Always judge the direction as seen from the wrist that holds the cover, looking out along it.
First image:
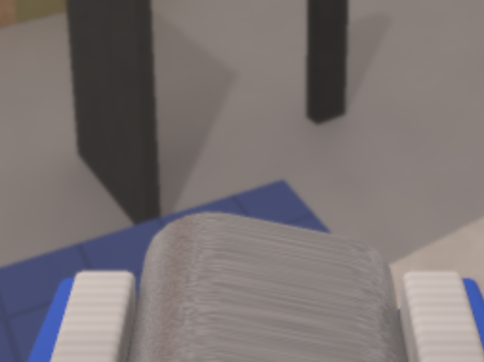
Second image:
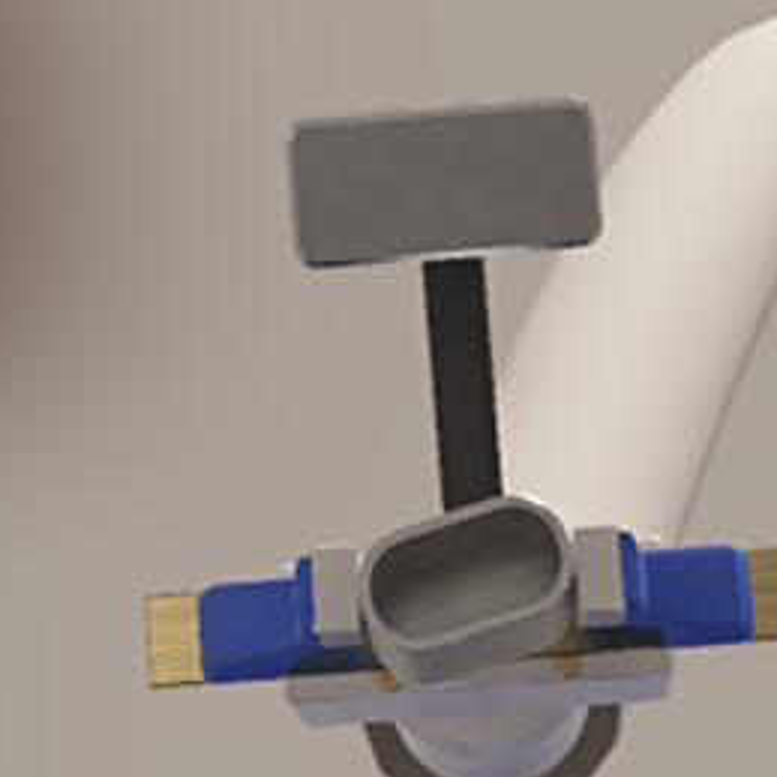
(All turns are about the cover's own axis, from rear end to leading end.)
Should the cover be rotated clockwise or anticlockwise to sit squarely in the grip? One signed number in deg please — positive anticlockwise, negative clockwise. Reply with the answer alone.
14
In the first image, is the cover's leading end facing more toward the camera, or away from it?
Away
